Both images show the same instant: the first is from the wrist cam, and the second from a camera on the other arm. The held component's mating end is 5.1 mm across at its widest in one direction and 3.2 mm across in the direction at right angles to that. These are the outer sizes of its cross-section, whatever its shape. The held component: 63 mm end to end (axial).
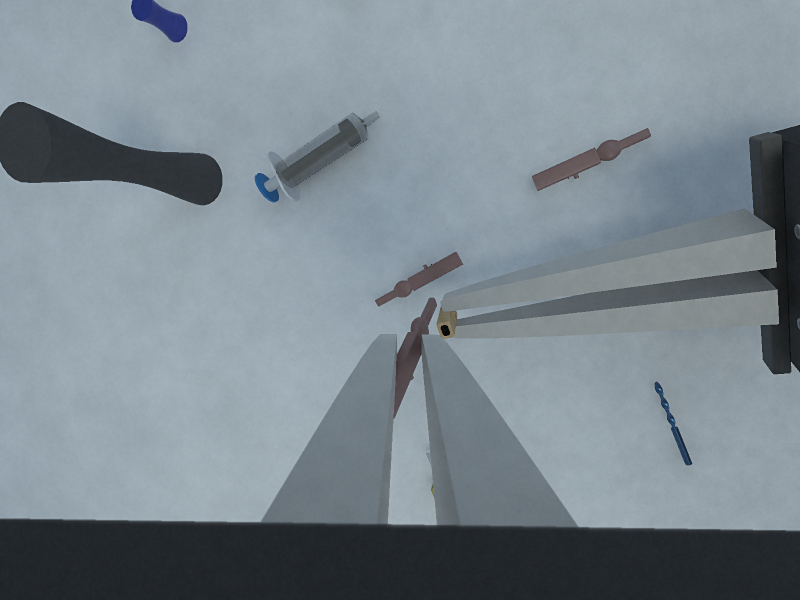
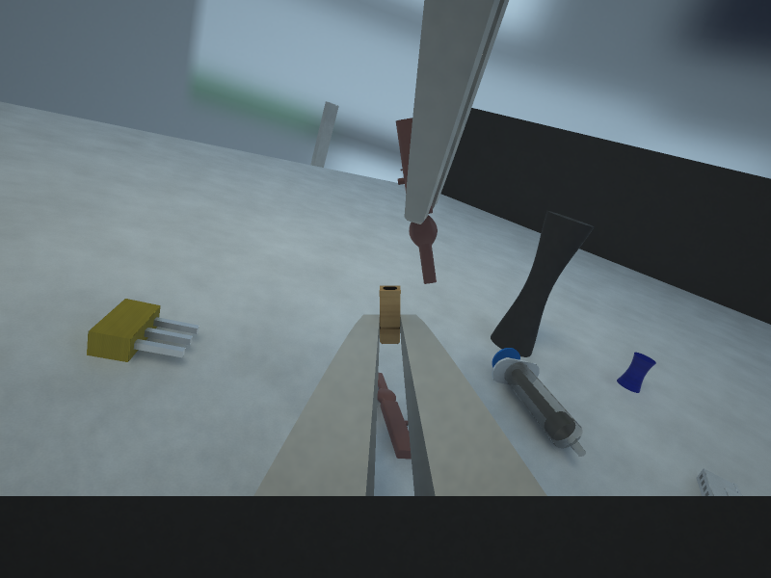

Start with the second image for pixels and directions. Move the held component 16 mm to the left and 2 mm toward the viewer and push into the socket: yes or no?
No. Swing the held component's back end 9° to the right and 11° toward the viewer, pivoting on its tip. Turn it 3° anticlockwise, as seen from its back end. Then make that move, and guide it straight in.
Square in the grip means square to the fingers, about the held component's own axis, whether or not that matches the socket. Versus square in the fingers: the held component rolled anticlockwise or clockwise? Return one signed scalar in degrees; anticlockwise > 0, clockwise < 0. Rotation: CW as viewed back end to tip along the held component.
20
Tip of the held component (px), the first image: (433, 301)
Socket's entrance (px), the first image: (445, 330)
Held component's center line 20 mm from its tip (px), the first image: (420, 329)
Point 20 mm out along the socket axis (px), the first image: (440, 352)
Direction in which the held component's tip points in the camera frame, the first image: [0.32, -0.57, 0.76]
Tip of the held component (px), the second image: (430, 282)
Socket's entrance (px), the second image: (390, 288)
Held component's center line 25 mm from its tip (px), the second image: (421, 220)
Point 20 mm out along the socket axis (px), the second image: (390, 239)
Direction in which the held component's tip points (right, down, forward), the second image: [0.15, 0.98, 0.15]
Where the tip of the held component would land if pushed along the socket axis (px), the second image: (430, 287)
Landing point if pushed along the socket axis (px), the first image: (433, 300)
